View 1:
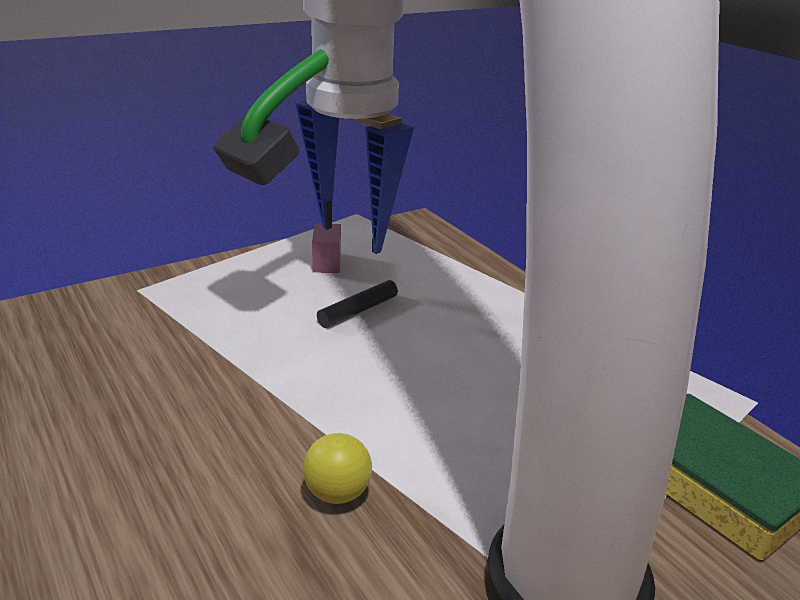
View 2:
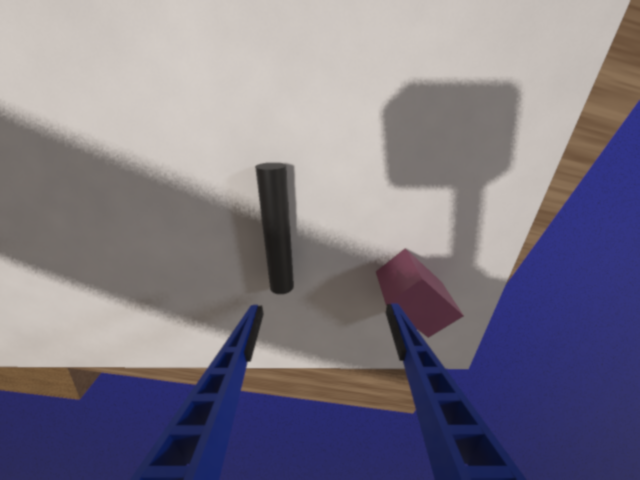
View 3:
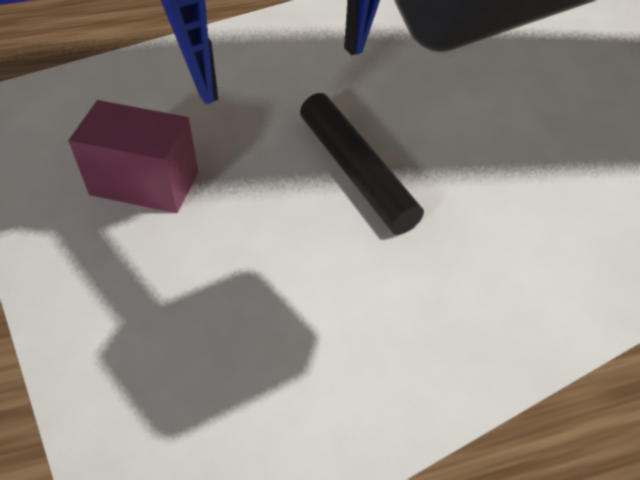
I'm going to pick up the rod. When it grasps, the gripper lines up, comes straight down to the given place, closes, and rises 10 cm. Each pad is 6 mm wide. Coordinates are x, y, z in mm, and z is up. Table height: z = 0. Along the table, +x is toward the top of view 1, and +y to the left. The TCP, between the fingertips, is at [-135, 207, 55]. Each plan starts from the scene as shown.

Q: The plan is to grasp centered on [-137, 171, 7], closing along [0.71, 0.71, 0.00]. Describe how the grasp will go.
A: It's held firmly, and lifts cleanly.

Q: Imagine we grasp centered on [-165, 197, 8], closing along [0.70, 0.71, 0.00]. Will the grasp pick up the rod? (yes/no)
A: yes

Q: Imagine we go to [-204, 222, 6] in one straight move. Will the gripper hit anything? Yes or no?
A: No

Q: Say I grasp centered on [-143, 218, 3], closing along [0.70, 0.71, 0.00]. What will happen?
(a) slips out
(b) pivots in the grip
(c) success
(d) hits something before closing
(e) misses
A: d

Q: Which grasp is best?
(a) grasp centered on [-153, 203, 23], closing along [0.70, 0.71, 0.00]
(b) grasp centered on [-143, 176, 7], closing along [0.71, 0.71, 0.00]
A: (b)

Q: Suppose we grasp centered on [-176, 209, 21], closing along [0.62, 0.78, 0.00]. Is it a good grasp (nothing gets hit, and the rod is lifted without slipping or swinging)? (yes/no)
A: no
